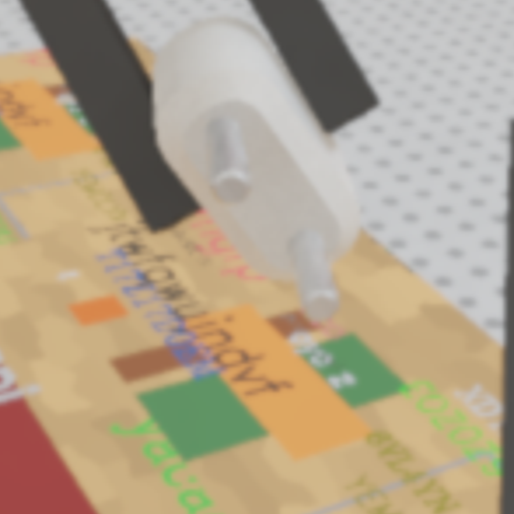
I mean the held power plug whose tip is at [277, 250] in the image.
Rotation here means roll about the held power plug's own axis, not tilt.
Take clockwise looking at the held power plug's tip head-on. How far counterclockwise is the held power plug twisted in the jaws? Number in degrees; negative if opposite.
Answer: 3.6

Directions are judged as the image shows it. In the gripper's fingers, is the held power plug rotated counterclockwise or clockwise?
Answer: counterclockwise
